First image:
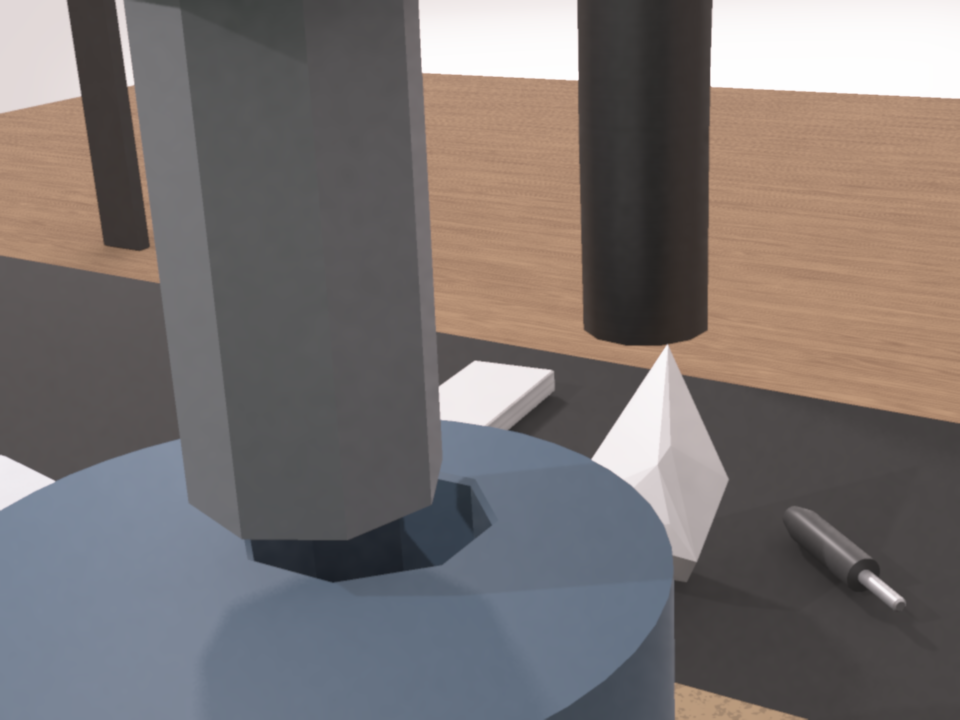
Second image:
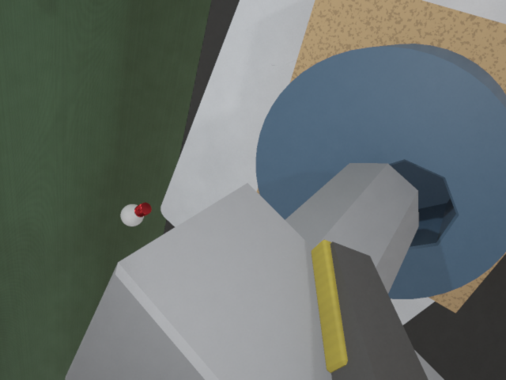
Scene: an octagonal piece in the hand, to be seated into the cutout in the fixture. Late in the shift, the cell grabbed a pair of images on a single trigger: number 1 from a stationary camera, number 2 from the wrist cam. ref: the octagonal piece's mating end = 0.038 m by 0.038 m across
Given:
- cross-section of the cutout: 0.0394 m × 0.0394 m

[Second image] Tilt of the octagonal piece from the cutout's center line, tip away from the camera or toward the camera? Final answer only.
Toward
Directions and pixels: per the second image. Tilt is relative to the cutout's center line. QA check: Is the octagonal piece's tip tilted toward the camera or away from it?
The tip is tilted 2° toward the camera.
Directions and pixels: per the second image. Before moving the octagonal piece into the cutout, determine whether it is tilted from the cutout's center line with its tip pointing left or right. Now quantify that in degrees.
1 deg right
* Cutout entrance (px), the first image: (367, 517)
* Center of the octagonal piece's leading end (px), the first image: (318, 480)
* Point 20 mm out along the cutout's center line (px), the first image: (357, 407)
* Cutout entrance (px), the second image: (401, 207)
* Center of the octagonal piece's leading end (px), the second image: (370, 205)
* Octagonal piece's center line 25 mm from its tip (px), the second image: (351, 230)
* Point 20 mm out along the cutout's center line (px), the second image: (391, 226)
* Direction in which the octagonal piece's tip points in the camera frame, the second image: [0.55, -0.36, 0.76]
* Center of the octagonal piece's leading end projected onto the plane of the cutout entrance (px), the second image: (377, 195)
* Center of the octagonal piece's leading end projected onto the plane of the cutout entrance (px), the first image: (325, 546)
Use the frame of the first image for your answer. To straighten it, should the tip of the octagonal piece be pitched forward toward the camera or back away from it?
The tip should be pitched forward toward the camera.
